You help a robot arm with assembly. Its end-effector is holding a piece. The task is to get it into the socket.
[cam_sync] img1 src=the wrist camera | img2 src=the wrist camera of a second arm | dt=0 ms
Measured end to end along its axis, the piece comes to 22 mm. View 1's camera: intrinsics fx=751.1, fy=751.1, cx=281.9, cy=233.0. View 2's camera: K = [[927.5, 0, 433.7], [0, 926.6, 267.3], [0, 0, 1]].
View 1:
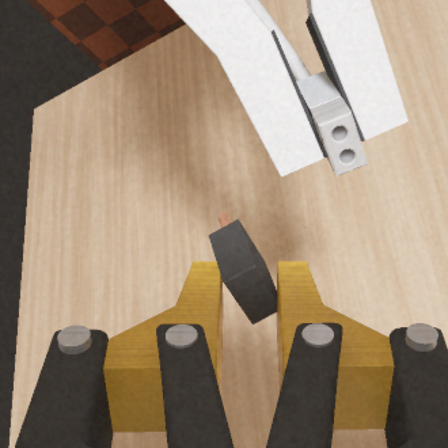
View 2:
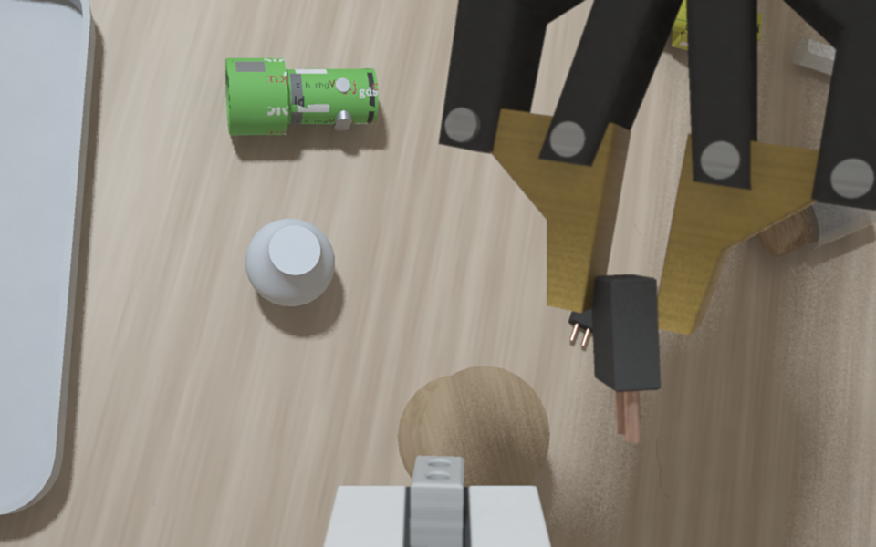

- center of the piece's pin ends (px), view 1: (229, 226)
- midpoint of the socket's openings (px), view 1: (343, 145)
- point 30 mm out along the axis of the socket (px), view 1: (389, 225)
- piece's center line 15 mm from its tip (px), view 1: (245, 272)
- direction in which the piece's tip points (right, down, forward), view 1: [-0.25, -0.53, 0.81]
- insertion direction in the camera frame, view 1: [-0.16, -0.51, 0.85]
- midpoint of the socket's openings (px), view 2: (438, 469)
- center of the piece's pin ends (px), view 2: (628, 436)
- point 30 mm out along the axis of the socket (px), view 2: (442, 242)
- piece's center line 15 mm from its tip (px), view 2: (624, 327)
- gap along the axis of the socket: 3.4 mm
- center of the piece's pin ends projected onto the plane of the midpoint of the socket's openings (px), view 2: (627, 461)
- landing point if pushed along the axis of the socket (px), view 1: (227, 217)

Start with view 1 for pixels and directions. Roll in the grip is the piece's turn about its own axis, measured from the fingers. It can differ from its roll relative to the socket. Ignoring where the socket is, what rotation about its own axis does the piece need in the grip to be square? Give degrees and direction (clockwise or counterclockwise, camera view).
26° clockwise

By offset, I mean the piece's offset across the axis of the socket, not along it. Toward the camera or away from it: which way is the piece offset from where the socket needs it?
Away

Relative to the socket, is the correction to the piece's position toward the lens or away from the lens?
Toward the lens

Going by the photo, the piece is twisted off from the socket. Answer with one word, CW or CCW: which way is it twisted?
CCW

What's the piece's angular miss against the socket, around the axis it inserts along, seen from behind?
6 degrees counterclockwise

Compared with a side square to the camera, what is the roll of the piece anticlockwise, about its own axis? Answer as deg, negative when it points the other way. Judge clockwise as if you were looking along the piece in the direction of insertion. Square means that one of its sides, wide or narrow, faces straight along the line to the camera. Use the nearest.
+11

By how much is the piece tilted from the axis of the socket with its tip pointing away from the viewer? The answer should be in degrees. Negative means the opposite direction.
-4

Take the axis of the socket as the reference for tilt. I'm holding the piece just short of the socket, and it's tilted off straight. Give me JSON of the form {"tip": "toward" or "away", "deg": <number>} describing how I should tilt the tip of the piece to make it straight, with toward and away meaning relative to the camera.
{"tip": "away", "deg": 4}
